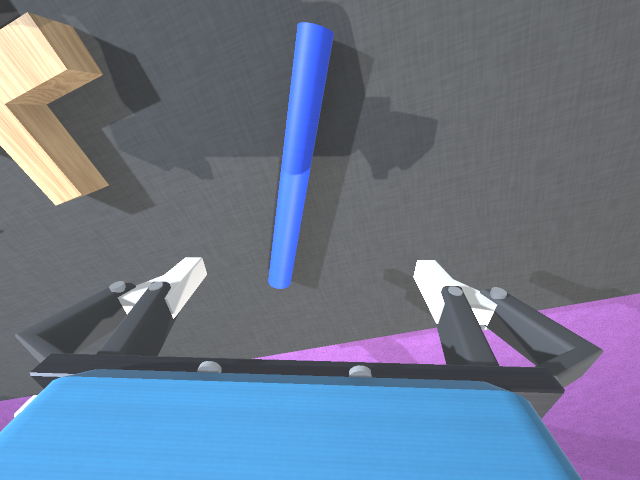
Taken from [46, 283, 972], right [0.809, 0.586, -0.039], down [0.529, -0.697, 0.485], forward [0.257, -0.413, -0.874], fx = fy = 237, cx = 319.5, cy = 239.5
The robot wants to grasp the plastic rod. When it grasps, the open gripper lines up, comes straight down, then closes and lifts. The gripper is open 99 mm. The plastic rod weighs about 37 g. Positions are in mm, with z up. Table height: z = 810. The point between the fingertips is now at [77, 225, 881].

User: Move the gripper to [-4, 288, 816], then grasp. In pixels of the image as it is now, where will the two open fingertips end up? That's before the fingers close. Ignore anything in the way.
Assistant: [165, 37] and [356, 32]

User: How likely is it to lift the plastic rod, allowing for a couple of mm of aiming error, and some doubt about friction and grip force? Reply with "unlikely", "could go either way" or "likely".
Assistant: likely

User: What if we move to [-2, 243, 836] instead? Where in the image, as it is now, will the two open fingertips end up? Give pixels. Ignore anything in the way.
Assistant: [118, 120] and [306, 117]

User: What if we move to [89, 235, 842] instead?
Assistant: [258, 228] and [422, 229]

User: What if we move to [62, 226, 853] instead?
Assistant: [203, 223] and [380, 224]

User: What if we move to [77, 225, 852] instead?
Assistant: [227, 237] and [399, 239]

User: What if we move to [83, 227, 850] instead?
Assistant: [240, 238] and [408, 239]

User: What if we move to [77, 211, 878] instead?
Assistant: [196, 281] and [391, 284]
